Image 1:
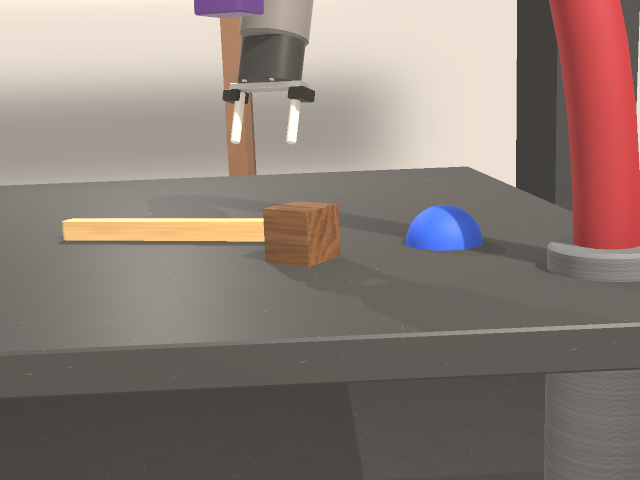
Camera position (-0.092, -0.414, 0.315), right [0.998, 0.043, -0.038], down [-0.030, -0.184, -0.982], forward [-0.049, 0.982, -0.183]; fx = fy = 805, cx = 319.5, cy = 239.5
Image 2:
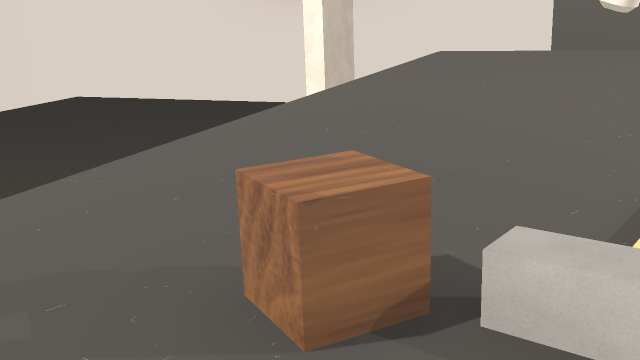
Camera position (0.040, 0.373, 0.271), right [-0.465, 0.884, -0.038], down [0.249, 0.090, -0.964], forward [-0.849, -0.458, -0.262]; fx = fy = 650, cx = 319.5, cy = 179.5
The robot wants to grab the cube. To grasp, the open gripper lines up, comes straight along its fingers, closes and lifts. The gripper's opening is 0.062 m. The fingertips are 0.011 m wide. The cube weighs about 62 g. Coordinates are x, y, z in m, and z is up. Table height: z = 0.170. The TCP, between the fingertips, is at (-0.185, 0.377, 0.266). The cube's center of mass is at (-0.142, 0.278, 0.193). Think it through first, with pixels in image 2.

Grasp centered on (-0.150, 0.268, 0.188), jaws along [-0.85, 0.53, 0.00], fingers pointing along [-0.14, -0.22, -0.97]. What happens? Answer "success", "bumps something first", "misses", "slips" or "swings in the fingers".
Open fingertips: (237, 265) and (388, 227)
Their height above the table: 0.018 m
Way in: clear.
The fingers overlap it by 0.032 m from their tips.
Width at the pads: 0.046 m
Once gripped, the pads press on it head-on.
Weight: about 62 g
Center of mass: (331, 240)
The pads can hold that.
Answer: success
